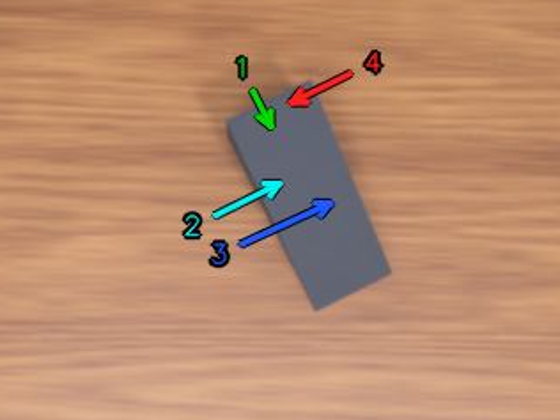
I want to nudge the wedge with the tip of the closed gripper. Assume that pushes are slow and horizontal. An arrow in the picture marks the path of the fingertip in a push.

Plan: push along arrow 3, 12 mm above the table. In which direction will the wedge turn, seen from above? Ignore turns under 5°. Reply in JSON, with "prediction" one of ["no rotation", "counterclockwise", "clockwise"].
{"prediction": "counterclockwise"}
